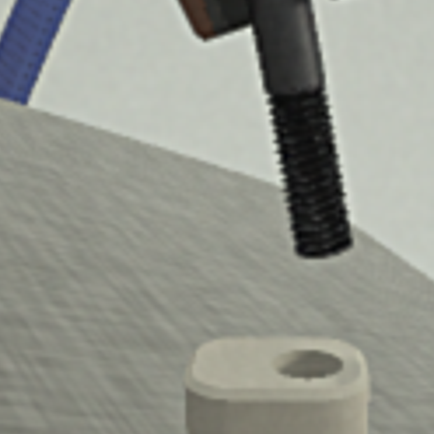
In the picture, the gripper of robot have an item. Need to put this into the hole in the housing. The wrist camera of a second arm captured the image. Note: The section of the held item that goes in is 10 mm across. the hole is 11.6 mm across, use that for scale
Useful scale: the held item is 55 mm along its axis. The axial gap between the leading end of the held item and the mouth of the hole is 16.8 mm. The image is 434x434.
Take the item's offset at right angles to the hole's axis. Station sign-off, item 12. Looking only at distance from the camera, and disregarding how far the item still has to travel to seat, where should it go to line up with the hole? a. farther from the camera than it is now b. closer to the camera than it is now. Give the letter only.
b

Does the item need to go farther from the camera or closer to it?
Closer to the camera, by 7.9 mm.

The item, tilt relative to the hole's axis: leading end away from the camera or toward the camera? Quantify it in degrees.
3 deg away

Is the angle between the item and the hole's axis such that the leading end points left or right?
right

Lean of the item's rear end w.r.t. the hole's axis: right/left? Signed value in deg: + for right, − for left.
-11

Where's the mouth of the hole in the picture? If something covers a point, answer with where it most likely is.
x=307, y=363

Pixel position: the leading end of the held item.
x=324, y=249

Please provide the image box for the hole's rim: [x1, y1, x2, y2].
[271, 349, 343, 378]

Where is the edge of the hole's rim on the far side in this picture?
x=307, y=349

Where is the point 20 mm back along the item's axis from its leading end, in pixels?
x=303, y=129

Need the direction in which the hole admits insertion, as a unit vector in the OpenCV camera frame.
[0.00, 0.94, 0.35]

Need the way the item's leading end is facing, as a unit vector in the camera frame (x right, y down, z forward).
[0.18, 0.91, 0.38]

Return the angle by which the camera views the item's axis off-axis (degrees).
71

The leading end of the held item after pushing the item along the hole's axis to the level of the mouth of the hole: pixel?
x=322, y=345

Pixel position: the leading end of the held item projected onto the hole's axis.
x=308, y=263
